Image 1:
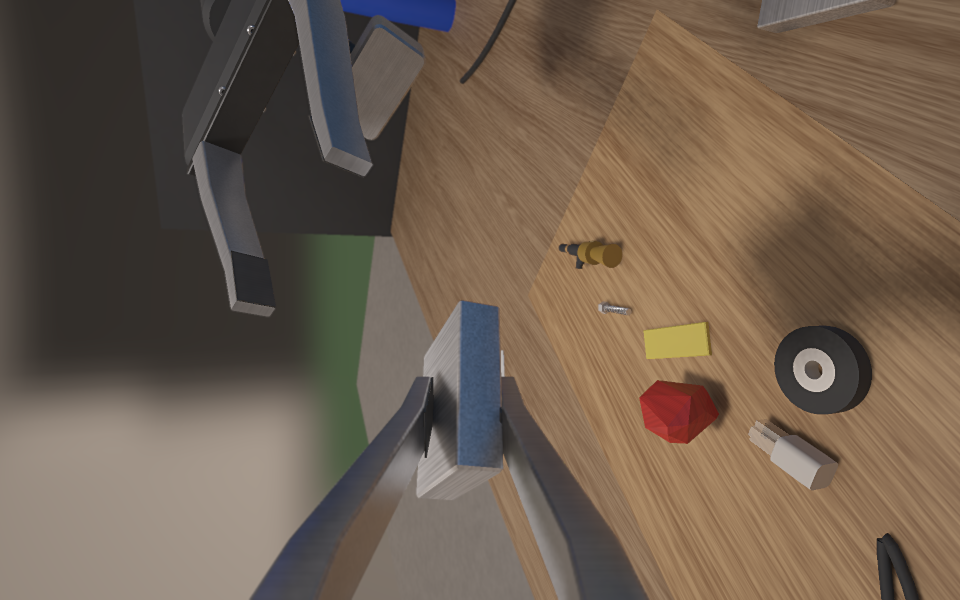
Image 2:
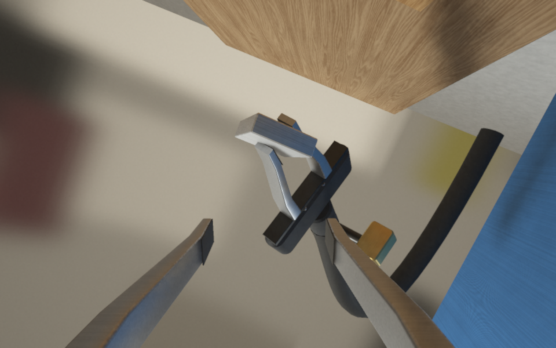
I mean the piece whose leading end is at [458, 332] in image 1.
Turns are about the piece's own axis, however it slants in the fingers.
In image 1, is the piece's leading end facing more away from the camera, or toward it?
away

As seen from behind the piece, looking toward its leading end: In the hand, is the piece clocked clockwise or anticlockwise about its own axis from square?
clockwise
